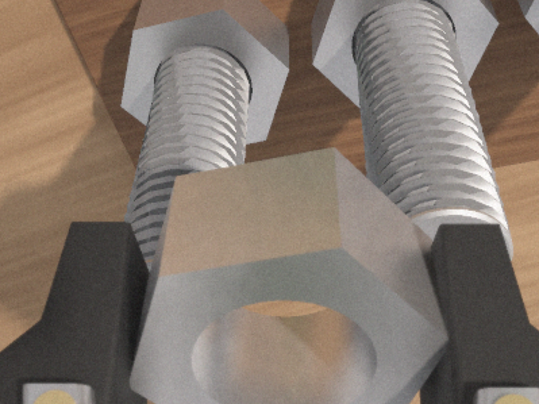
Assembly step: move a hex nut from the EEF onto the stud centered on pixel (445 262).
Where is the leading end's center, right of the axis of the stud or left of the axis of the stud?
left
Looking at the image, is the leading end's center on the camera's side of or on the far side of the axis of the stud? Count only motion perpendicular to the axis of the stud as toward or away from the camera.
camera's side
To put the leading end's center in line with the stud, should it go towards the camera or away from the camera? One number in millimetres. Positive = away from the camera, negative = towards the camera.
+13
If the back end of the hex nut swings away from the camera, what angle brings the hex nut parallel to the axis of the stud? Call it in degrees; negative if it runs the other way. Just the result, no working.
+2
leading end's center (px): (284, 261)
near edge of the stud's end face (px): (445, 215)
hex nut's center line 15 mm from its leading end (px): (284, 351)
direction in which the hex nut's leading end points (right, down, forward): [0.02, -0.68, 0.74]
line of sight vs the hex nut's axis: 43°
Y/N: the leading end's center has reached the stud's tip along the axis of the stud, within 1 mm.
no
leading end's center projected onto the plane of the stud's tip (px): (285, 210)
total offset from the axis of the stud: 25 mm
